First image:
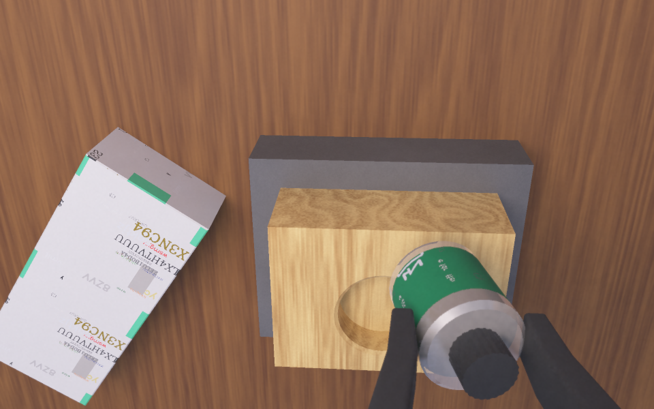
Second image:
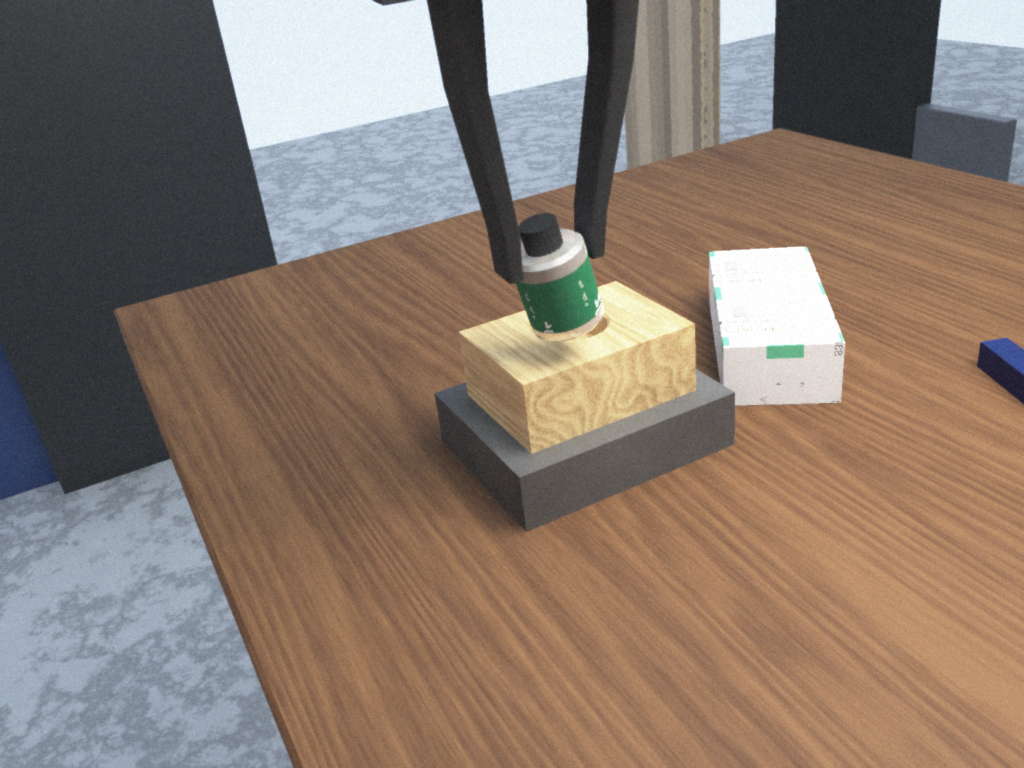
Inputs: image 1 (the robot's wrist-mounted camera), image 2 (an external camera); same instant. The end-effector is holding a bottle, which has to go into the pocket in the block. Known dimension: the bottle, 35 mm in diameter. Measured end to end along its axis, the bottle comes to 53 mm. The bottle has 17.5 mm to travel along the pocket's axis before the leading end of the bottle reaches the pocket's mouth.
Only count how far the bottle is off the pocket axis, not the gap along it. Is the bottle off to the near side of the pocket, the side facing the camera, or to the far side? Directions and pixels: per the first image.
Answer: near
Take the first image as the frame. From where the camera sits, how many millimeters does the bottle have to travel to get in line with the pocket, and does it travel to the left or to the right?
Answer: 21.3 mm, to the left
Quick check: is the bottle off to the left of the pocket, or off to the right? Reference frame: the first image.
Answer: It's off to the right.
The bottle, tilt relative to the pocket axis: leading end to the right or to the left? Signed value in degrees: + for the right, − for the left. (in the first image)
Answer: -13
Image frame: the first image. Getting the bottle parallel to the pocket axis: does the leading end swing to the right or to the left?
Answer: right
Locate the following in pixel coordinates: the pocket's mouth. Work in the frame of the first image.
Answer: (382, 317)
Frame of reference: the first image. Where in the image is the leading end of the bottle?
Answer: (433, 279)
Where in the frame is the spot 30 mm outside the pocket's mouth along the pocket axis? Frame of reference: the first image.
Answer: (383, 365)
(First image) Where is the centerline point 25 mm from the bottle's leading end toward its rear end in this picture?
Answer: (457, 319)
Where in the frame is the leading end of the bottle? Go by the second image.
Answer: (568, 322)
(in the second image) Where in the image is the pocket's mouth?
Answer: (569, 323)
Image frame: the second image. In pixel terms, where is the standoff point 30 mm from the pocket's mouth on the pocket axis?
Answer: (565, 268)
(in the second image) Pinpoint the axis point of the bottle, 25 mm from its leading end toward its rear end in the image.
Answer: (554, 277)
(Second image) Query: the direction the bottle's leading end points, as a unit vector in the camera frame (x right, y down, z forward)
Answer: [0.29, 0.78, 0.55]
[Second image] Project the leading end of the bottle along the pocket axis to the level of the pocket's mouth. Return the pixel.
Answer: (571, 355)
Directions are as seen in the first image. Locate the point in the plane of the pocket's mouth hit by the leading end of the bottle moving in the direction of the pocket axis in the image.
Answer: (429, 255)
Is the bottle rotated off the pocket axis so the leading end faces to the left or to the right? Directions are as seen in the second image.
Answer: right
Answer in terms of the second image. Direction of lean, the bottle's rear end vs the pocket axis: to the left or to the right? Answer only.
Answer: left
